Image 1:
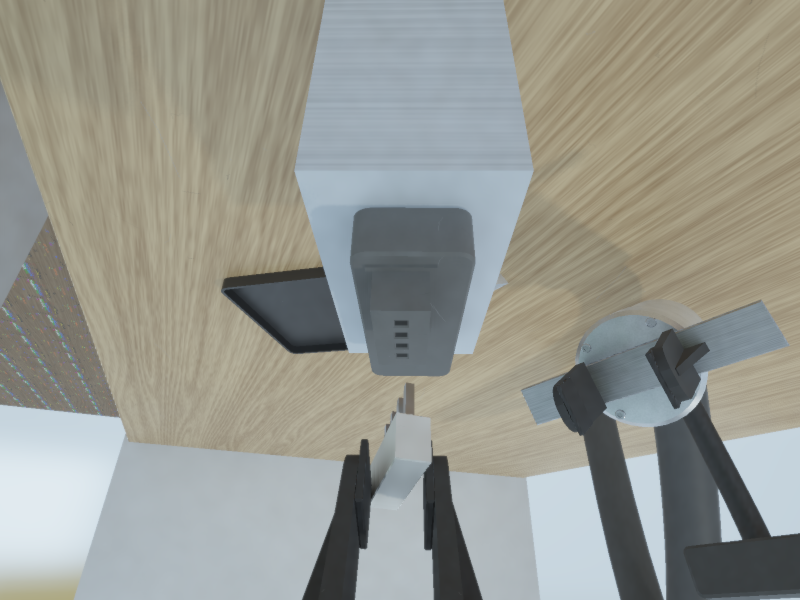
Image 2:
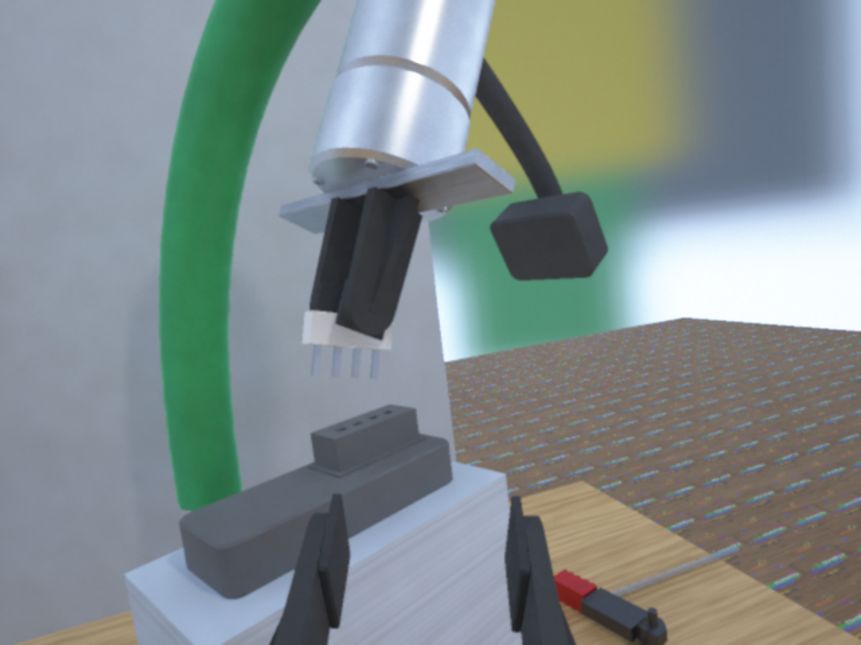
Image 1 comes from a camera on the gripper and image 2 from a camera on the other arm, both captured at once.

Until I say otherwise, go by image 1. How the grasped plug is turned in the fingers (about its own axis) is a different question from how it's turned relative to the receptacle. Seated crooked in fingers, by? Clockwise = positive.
+15°
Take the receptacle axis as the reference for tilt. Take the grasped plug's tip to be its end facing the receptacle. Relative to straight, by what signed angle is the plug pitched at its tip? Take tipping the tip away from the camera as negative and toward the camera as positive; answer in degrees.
-15°
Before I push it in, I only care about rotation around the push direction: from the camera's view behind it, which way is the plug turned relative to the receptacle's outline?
Clockwise
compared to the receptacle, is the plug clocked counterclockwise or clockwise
clockwise
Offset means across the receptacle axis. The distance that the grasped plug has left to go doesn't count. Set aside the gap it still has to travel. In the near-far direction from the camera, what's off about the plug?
It's too far from the camera.
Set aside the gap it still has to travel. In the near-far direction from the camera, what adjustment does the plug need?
Move it nearer the camera.
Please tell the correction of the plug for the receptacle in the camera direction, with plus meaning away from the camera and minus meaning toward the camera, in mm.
-6.1 mm
